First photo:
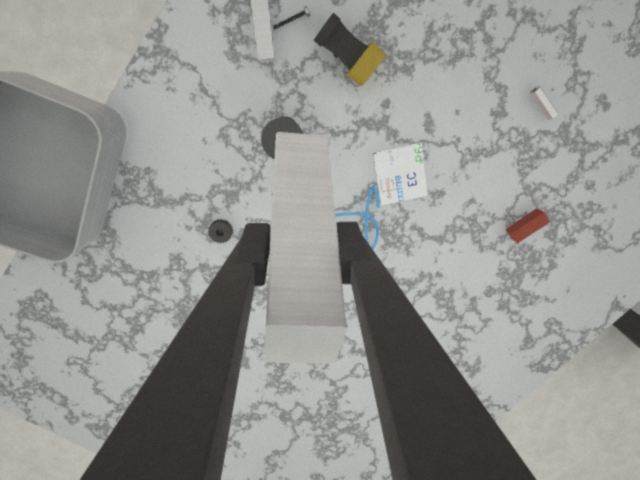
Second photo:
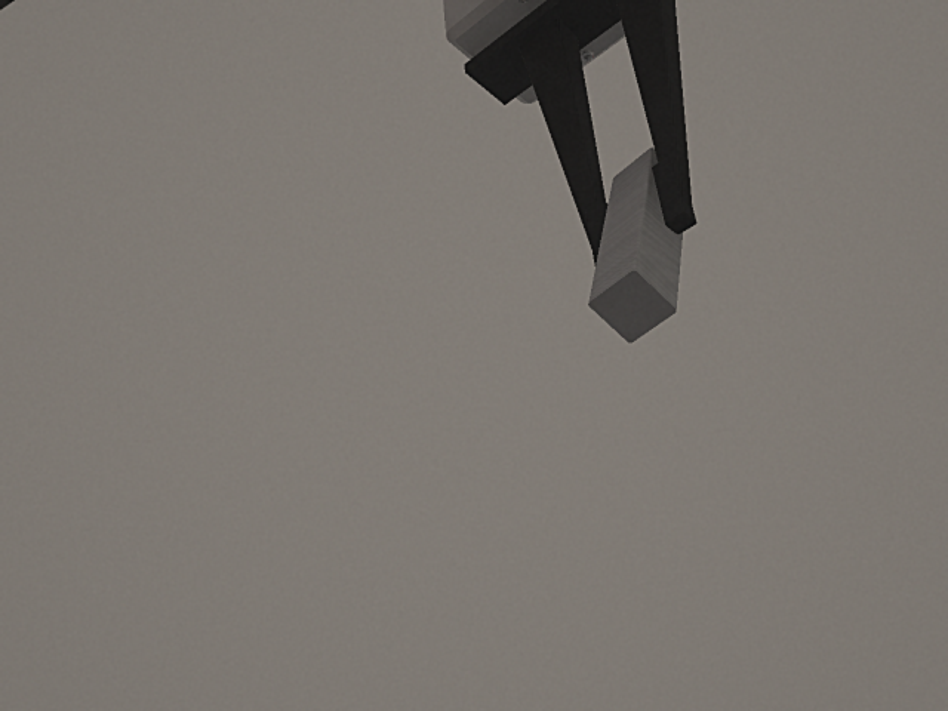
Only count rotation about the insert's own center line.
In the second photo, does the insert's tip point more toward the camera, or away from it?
toward
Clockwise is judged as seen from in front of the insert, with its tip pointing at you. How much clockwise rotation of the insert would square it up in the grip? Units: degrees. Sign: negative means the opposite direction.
6
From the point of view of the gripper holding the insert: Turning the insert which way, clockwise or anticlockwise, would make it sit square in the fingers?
anticlockwise
